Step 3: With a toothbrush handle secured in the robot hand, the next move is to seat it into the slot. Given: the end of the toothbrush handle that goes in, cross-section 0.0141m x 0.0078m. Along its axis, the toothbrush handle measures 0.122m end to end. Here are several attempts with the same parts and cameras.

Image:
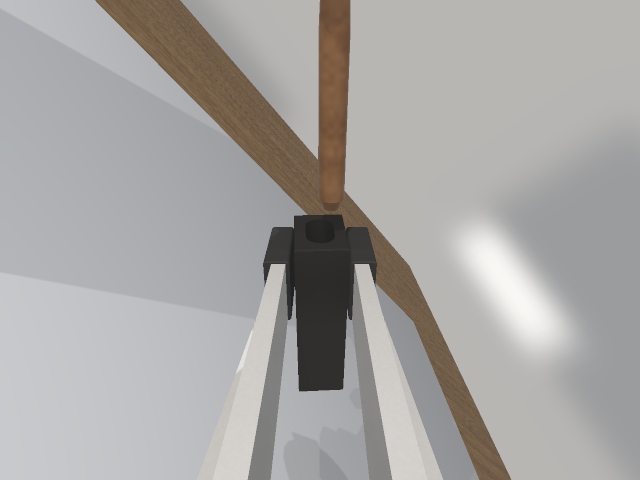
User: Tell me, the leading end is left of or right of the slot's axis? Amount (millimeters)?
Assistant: 3.3 mm right
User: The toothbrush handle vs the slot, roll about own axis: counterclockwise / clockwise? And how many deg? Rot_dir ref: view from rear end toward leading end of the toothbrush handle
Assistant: 2° clockwise
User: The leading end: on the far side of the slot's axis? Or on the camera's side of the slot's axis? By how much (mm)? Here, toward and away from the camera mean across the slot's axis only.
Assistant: 4.1 mm to the far side
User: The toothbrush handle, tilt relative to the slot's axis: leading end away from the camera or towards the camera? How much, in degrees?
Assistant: 1° towards
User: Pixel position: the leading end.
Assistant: x=330, y=205

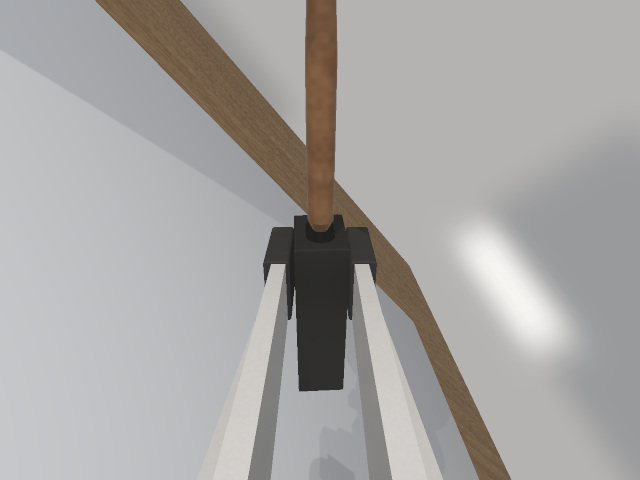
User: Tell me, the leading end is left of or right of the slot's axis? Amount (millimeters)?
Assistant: 0.0 mm
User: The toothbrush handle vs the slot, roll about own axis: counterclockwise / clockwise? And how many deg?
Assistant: 0°
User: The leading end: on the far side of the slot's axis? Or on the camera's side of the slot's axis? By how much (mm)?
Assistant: 0.0 mm
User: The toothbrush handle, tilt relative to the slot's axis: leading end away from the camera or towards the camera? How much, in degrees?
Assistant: 0°
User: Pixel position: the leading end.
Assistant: x=319, y=225

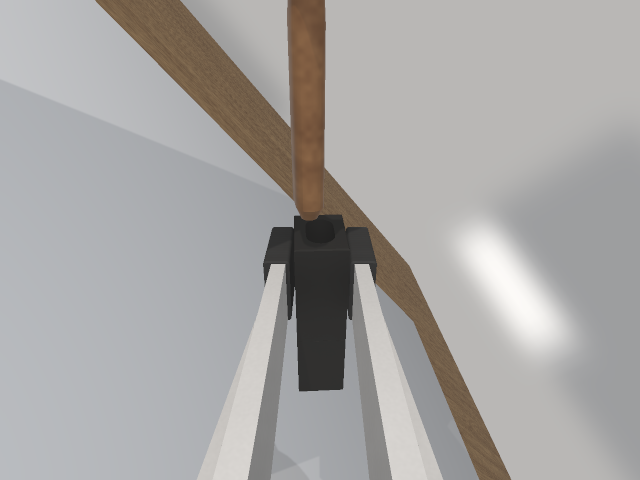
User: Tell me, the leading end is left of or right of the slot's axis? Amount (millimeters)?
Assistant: 3.5 mm left
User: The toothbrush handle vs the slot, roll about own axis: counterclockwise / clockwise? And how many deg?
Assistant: 7° counterclockwise
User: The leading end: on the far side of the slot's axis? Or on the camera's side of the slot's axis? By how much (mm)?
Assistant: 6.3 mm to the camera's side
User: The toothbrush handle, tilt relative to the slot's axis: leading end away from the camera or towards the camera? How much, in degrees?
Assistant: 0°
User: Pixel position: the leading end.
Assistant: x=308, y=213

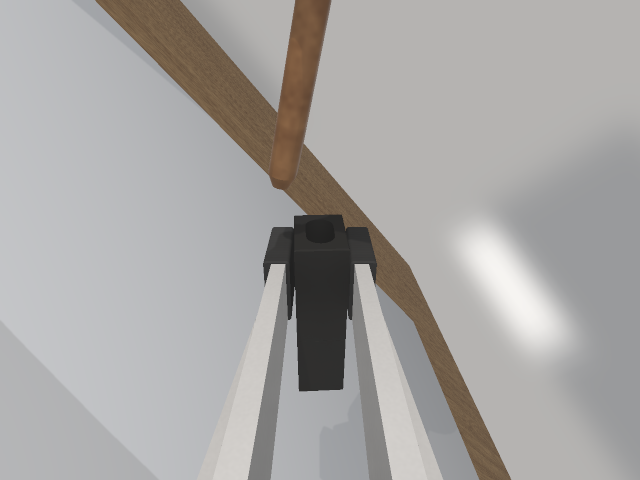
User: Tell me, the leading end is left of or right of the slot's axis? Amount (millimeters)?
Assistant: 11.3 mm left
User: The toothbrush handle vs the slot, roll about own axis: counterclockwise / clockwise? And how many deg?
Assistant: 7° clockwise
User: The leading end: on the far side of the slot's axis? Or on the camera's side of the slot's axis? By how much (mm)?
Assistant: 0.3 mm to the camera's side
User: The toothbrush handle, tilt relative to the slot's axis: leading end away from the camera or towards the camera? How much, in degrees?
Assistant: 0°
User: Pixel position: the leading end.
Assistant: x=281, y=183

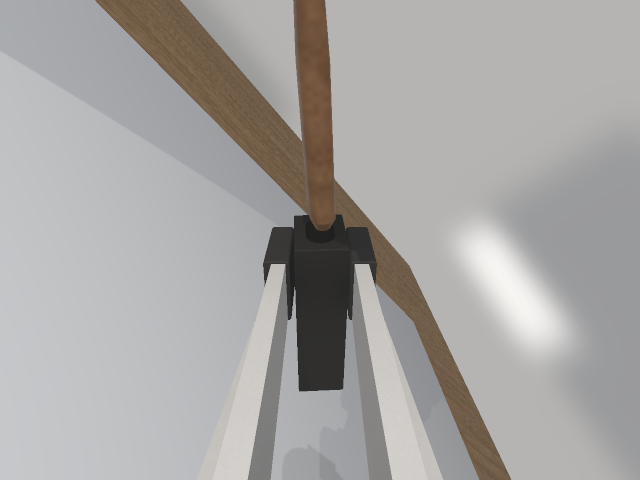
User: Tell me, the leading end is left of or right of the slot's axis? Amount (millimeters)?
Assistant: 0.6 mm right
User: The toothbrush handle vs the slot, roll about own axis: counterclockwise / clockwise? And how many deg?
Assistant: 6° counterclockwise
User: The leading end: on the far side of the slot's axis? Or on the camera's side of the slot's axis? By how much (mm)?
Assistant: 2.4 mm to the far side
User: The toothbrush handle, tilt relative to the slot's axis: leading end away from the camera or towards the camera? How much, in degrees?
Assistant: 3° away
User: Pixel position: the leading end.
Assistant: x=321, y=223

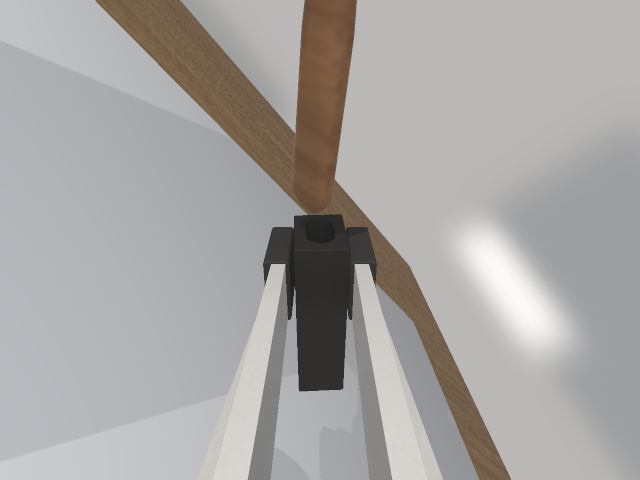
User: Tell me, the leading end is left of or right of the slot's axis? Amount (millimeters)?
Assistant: 2.9 mm left
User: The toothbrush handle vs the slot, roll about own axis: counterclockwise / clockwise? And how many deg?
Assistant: 37° counterclockwise
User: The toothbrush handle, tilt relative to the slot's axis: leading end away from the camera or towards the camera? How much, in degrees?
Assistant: 9° away
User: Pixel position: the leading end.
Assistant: x=310, y=205

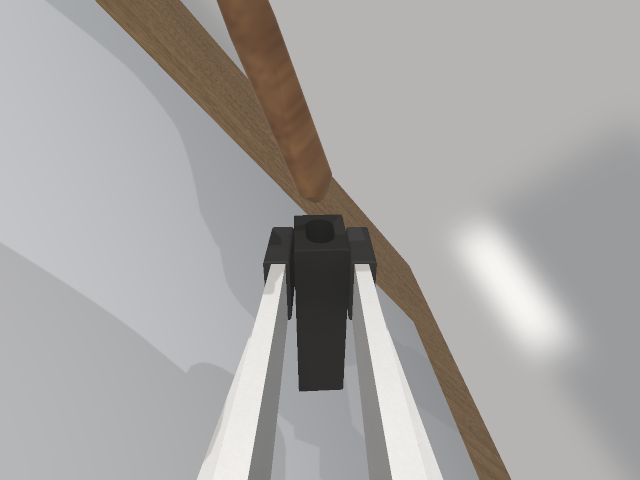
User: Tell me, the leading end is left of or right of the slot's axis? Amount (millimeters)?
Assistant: 0.0 mm
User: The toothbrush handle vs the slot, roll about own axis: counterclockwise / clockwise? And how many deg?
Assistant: 30° clockwise
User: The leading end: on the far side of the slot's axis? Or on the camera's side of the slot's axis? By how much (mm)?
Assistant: 2.3 mm to the far side
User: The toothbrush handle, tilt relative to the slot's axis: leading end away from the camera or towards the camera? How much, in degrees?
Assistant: 7° away
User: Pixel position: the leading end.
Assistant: x=319, y=194

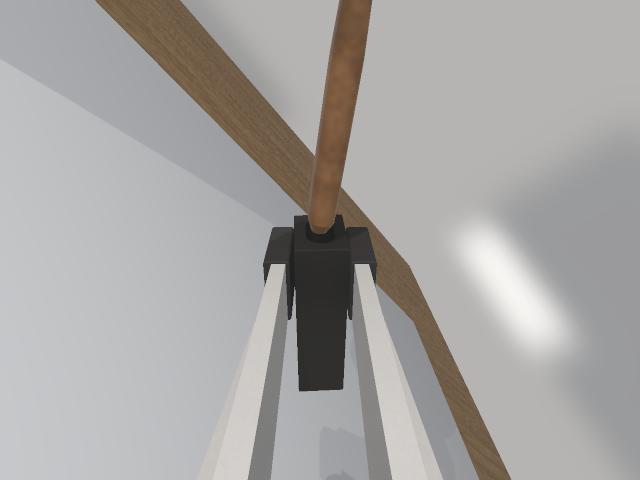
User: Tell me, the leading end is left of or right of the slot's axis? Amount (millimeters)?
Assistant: 0.4 mm left
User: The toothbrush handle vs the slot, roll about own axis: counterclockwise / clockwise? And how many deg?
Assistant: 0°
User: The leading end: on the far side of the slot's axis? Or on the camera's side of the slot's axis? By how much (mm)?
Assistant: 2.7 mm to the camera's side
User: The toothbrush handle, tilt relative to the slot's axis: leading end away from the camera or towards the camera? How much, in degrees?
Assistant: 0°
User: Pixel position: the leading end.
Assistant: x=318, y=227
